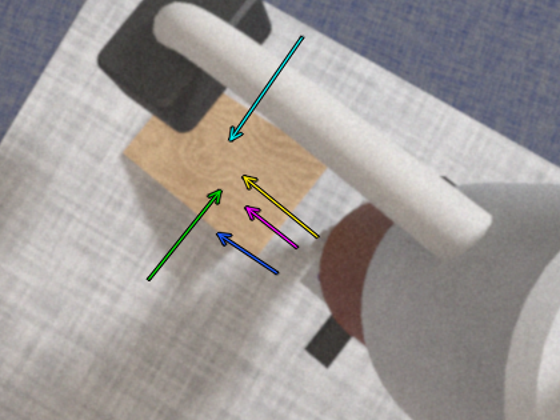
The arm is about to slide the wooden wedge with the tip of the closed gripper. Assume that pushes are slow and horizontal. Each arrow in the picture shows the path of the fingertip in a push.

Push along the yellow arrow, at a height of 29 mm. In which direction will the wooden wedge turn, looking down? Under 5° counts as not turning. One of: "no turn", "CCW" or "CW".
no turn

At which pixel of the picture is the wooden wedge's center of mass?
(234, 172)

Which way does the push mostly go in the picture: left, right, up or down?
left

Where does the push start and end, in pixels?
From (317, 236) to (244, 177)
